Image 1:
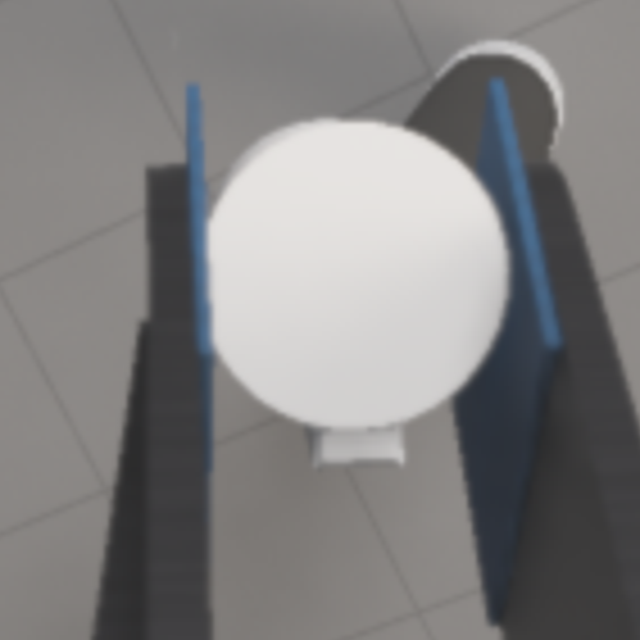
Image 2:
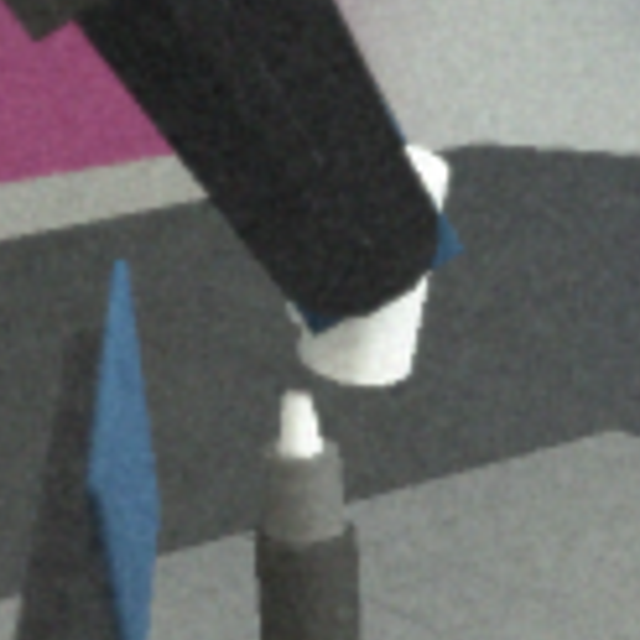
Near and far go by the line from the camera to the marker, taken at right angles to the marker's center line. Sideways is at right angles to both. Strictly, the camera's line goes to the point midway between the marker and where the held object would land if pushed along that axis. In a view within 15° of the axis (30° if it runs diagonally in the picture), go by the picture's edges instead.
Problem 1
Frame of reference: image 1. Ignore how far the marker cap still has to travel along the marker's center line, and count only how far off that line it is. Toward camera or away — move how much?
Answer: 6.2 mm away from the camera.
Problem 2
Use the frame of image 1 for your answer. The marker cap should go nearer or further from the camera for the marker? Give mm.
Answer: Further, 6.2 mm.
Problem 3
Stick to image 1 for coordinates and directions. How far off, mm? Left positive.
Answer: 6.3 mm
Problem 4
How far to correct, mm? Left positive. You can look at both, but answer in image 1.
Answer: -6.3 mm
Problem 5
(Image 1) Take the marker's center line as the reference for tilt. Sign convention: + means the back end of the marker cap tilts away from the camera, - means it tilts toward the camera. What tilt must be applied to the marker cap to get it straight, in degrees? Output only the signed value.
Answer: +15
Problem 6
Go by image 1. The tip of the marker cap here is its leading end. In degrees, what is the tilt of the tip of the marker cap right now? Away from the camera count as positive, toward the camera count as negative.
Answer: +15°
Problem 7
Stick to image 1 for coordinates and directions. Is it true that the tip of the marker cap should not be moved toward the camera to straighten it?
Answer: No
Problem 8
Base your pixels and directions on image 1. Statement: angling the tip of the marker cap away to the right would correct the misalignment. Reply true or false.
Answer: true
